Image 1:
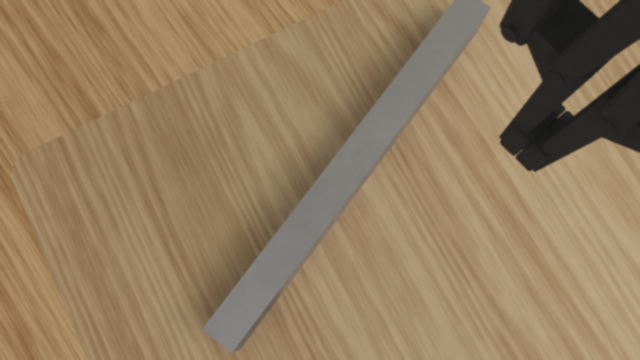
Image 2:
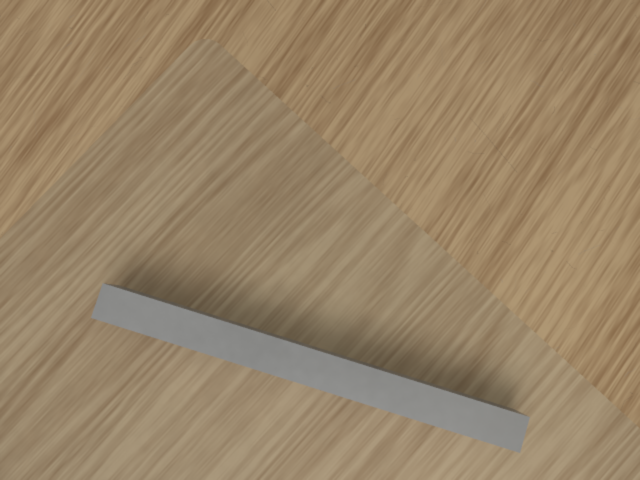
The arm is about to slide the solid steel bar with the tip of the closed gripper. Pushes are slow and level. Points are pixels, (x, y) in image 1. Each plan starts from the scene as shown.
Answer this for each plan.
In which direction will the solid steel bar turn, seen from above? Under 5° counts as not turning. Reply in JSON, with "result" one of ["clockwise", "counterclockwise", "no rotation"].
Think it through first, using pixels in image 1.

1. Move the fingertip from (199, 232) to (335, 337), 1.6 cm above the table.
Center of mass: (353, 165)
Looking along the push, its line passes 8.3 cm right of the center of mass.
Pushing on the right turns it counterclockwise.
Answer: {"result": "counterclockwise"}

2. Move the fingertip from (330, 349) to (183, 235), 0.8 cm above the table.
Center of mass: (353, 165)
Looking along the push, its line passes 9.0 cm left of the center of mass.
Pushing on the left turns it clockwise.
Answer: {"result": "clockwise"}

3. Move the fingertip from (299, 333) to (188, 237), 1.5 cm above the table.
Center of mass: (353, 165)
Looking along the push, its line passes 9.2 cm left of the center of mass.
Pushing on the left turns it clockwise.
Answer: {"result": "clockwise"}
